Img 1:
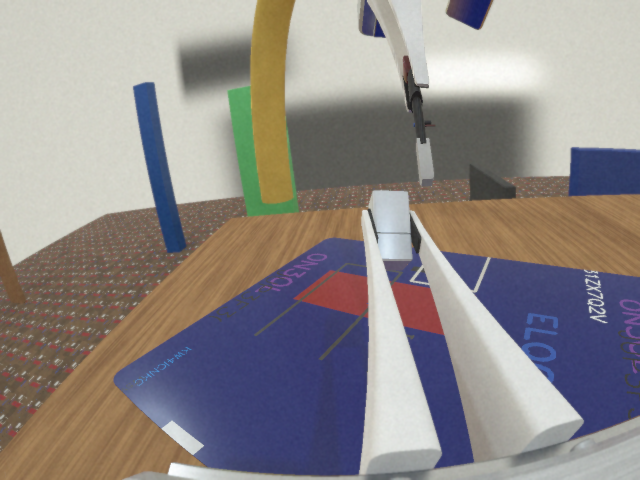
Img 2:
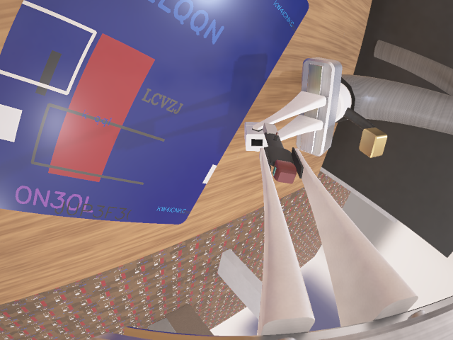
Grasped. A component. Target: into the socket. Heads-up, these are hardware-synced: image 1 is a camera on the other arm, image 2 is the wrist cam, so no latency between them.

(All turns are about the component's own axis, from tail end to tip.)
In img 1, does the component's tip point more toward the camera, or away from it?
toward

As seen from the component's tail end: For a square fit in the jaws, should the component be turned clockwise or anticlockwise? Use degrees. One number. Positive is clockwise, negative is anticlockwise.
-10
